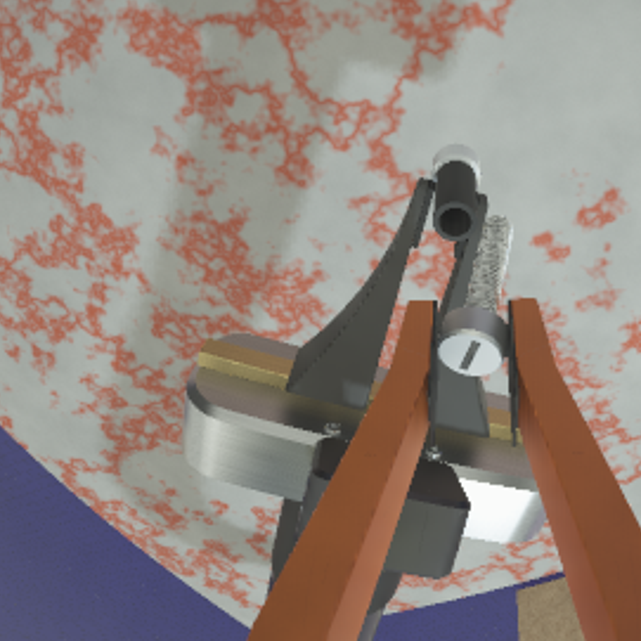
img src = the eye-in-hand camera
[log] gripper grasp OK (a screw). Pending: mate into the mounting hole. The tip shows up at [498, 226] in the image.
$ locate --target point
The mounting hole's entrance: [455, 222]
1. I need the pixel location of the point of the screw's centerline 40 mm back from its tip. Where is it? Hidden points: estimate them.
[473, 340]
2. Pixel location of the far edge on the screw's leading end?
[499, 237]
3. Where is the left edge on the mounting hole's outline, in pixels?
[438, 222]
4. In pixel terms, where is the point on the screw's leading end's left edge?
[484, 224]
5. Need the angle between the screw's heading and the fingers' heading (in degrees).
14.0°
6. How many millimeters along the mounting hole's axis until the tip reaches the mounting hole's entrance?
1.4 mm
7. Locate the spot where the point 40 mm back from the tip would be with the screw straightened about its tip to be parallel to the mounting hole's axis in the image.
[506, 319]
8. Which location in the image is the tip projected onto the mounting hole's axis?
[455, 224]
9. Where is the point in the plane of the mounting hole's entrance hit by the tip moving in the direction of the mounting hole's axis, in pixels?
[498, 223]
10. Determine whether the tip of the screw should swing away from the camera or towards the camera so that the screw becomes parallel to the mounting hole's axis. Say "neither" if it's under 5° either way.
away
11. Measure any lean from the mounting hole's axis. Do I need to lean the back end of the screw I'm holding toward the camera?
Yes.
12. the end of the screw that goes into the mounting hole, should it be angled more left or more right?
left
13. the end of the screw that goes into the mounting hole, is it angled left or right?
right
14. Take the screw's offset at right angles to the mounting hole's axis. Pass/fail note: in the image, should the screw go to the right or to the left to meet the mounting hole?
To the left
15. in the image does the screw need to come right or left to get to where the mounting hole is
left
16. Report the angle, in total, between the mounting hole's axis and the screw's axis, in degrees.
14.0°
